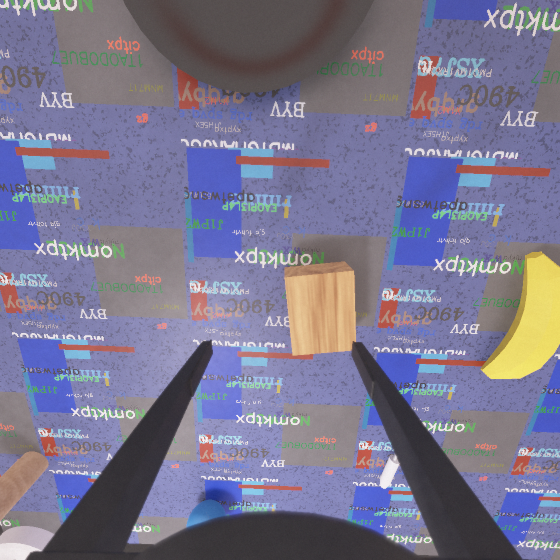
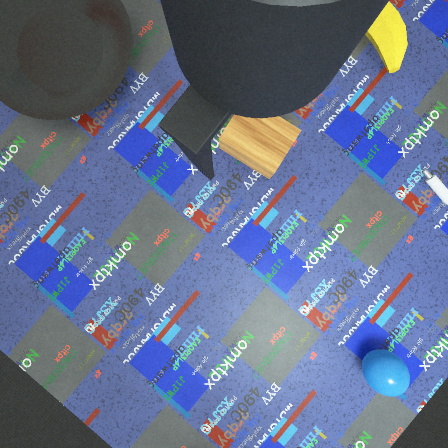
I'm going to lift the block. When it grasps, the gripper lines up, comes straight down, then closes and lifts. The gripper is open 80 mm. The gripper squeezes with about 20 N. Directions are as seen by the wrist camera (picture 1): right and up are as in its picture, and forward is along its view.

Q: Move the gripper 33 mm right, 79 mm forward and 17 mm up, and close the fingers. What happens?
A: It's held firmly, and lifts cleanly.
